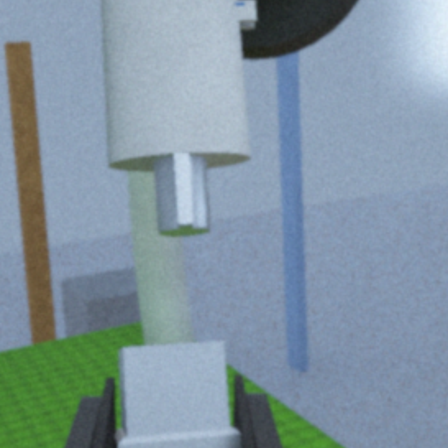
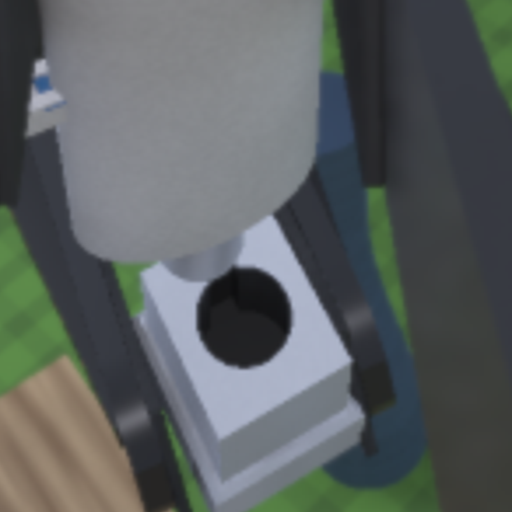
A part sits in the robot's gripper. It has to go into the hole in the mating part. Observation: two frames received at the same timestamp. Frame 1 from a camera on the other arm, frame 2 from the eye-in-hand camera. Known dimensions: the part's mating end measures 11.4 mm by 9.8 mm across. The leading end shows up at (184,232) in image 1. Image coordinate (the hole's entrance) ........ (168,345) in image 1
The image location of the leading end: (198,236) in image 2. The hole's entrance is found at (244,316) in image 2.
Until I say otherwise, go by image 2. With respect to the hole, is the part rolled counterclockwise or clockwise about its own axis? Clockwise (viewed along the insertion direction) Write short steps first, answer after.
Across its leading end, its midline runs from (158,254) to (238,219)
Matched to the hole, that would run from (160,257) to (236,216)
So it's rolled about 5° clockwise
Final answer: Clockwise

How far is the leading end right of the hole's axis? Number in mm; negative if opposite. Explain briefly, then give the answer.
Leading end at (198,236), hole at (244,316)
Gap along the axis ≈ 19.8 mm
Pushed straight in, it lands at (203,311)
Its miss has a component of 40.7 px left
Scale that way ≈ 8.68 px/mm
Offset = 40.7 / 8.68 = 4.7 mm
Final answer: -4.7

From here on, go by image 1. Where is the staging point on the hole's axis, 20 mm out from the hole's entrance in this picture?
(161,235)

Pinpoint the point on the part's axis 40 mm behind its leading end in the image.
(171,27)

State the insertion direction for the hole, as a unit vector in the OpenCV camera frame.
[0.07, 0.97, -0.22]

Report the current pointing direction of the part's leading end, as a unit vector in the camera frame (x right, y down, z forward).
[0.07, 0.97, -0.22]

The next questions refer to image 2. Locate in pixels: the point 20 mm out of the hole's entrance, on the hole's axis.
(242,241)

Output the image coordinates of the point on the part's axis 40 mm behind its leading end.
(189,48)

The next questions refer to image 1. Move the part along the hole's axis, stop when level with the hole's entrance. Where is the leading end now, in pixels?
(191,343)
